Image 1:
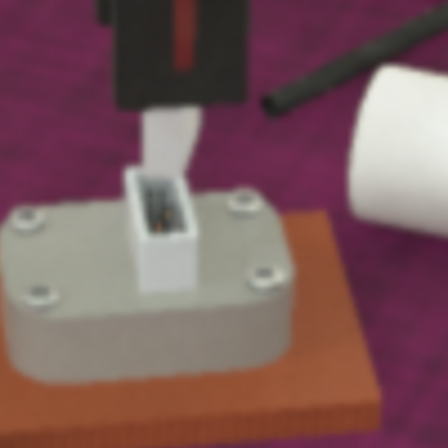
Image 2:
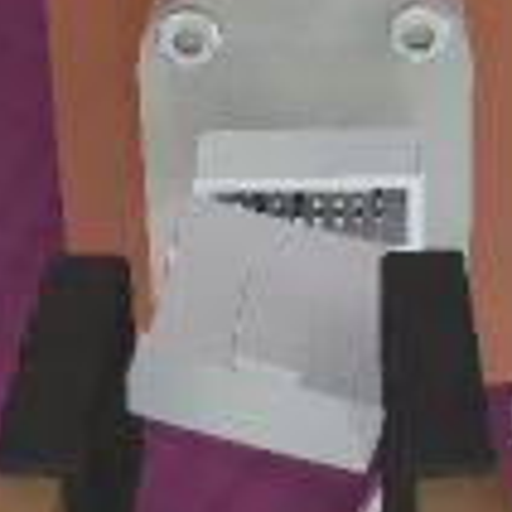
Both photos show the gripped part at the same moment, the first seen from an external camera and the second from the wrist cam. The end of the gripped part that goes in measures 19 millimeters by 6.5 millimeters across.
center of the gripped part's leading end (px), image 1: [172, 150]
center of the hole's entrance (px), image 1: [160, 202]
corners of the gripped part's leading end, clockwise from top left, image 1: [162, 120], [200, 123], [181, 180], [143, 177]
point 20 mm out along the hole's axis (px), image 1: [159, 102]
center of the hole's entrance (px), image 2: [307, 220]
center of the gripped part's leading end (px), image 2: [278, 246]
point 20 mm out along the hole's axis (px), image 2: [302, 333]
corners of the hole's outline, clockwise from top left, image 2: [207, 191], [407, 188], [406, 247], [210, 249]
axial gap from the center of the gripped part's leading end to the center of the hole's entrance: 8.7 mm
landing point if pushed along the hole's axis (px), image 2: [282, 200]
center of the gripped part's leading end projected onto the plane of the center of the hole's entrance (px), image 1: [172, 193]

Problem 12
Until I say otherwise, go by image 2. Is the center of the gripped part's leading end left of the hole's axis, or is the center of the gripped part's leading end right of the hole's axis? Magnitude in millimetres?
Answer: 2.6 mm left

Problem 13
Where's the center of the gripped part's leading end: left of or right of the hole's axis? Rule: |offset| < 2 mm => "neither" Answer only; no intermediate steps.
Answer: left

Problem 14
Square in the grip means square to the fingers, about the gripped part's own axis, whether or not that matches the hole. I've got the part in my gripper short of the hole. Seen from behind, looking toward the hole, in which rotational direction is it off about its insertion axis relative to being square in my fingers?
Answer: Clockwise

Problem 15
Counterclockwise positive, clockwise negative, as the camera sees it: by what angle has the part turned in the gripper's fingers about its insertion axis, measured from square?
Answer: -17.3°

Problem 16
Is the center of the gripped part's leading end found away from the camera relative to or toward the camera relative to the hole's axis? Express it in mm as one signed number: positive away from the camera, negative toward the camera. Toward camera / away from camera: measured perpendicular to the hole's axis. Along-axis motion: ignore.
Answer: -2.1

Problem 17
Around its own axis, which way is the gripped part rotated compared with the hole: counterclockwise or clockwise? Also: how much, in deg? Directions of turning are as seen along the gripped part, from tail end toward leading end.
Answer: 17.3 degrees clockwise

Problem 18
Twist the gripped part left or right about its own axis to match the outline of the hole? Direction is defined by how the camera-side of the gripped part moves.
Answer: left

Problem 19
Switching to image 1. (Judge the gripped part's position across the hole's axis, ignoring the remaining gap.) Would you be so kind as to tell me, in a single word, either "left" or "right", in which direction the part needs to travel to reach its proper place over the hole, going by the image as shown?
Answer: left

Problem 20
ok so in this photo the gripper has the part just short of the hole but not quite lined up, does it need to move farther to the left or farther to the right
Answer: farther to the left

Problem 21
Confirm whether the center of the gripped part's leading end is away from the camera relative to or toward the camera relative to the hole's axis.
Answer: away
